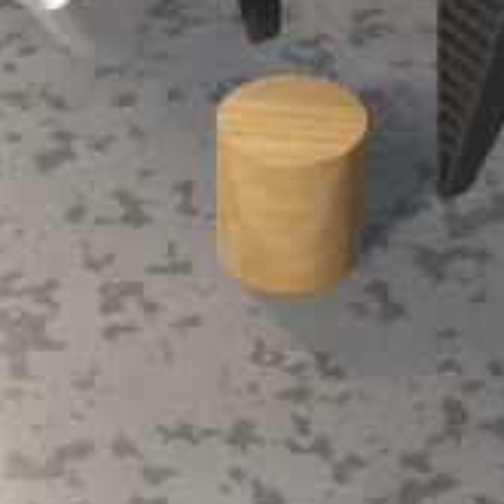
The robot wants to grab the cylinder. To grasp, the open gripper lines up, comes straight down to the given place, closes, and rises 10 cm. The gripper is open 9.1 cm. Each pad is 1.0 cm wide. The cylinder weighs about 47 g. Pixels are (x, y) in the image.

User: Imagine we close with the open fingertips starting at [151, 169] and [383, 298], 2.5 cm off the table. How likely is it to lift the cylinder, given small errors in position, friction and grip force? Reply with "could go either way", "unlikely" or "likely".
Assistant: unlikely
